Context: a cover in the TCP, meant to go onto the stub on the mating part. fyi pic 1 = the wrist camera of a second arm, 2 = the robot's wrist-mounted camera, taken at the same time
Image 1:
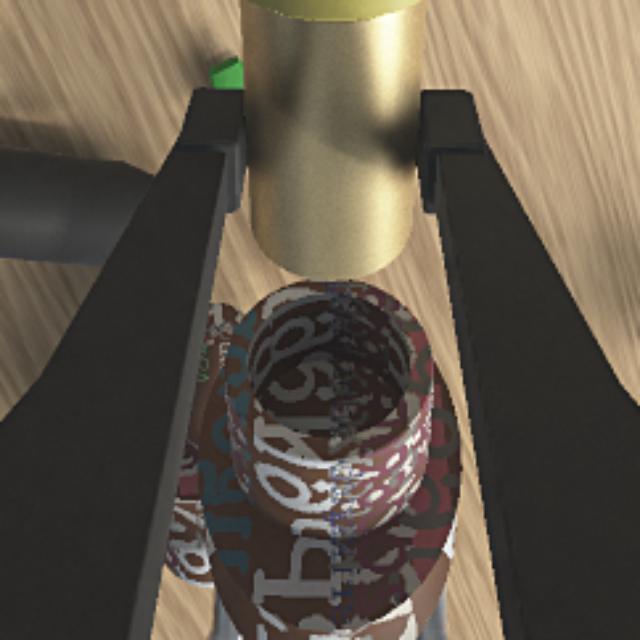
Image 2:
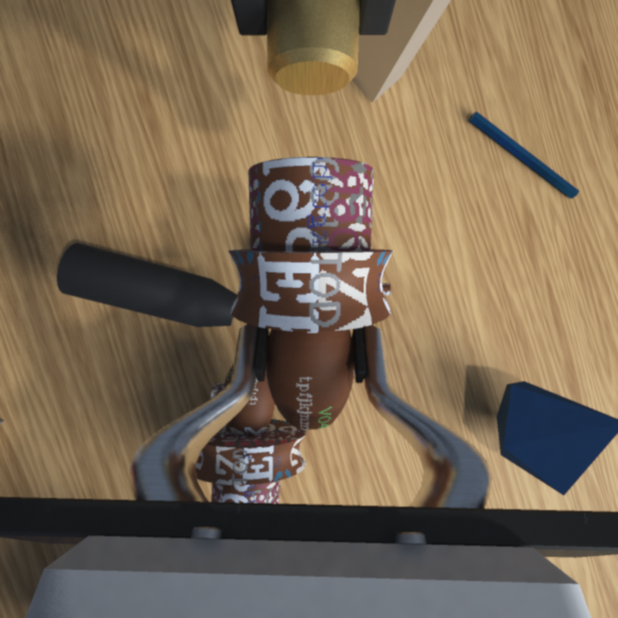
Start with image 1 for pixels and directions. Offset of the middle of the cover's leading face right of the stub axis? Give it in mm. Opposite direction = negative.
-0.1
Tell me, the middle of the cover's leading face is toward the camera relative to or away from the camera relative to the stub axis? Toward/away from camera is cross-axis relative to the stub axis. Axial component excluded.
Toward
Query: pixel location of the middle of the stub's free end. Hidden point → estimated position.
(331, 225)
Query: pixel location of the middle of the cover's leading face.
(329, 360)
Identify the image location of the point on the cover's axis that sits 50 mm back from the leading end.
(330, 535)
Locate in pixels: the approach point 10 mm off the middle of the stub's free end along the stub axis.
(330, 271)
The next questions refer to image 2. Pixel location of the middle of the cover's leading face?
(310, 171)
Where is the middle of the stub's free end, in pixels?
(312, 80)
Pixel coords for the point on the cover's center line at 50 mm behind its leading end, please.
(310, 352)
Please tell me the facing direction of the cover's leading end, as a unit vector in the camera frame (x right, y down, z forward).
[0.00, -0.98, -0.19]
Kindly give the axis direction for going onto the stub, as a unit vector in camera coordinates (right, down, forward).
[0.01, -0.98, -0.19]
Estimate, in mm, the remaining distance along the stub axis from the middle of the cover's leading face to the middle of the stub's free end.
24.1 mm
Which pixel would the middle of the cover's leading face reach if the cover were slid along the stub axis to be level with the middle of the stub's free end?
(311, 70)
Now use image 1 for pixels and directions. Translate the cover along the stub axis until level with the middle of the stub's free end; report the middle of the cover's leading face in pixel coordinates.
(330, 253)
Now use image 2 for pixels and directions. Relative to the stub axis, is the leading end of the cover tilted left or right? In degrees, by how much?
Left, 1 deg
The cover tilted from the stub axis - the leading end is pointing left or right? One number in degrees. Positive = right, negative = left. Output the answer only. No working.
-1
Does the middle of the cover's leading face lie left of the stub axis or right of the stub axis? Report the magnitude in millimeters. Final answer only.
Left, 0.1 mm
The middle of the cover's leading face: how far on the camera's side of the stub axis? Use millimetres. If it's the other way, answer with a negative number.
5.4
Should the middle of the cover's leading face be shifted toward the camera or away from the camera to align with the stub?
Away
